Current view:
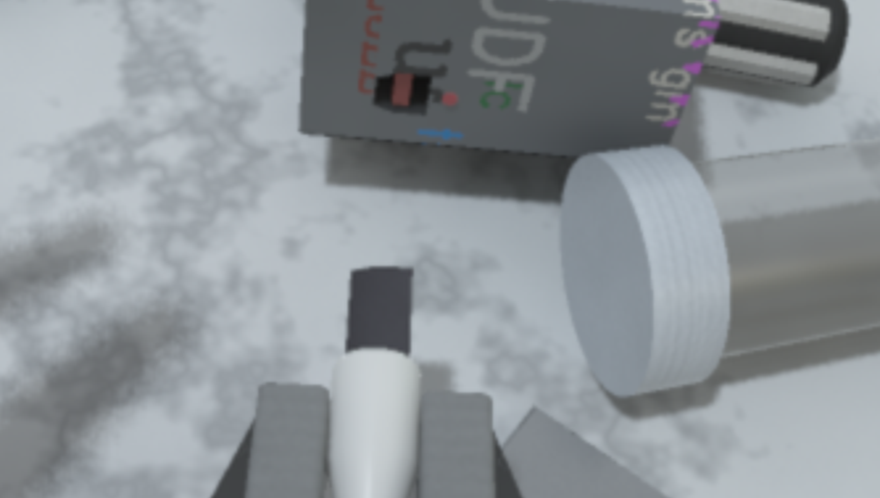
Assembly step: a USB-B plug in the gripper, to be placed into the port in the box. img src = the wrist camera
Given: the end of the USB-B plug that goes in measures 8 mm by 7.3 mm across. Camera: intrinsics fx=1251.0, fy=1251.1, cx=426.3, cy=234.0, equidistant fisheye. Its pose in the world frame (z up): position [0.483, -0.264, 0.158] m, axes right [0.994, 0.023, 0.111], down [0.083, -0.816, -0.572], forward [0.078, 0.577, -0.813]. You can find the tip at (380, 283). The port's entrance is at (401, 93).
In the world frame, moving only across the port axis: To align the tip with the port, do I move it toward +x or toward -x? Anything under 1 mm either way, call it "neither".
+x
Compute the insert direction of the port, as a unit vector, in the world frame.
[0.00, 1.00, 0.00]
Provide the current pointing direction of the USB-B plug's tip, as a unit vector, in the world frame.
[0.00, 1.00, 0.00]
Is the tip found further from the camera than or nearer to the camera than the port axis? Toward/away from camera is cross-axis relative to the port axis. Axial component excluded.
Nearer
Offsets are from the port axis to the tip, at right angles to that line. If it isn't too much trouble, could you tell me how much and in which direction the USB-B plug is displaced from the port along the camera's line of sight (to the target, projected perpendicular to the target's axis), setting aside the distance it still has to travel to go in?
3 mm toward the camera
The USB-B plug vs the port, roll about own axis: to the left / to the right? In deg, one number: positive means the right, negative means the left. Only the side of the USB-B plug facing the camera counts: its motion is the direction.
-3
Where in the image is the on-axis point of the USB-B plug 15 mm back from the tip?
(375, 395)
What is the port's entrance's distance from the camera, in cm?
17.1 cm
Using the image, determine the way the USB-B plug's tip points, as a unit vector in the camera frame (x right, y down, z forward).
[0.02, -0.82, 0.58]
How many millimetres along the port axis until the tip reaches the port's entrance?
33 mm
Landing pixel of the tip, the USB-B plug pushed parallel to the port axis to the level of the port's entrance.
(391, 78)
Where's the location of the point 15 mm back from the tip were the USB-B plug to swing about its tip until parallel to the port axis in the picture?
(375, 395)
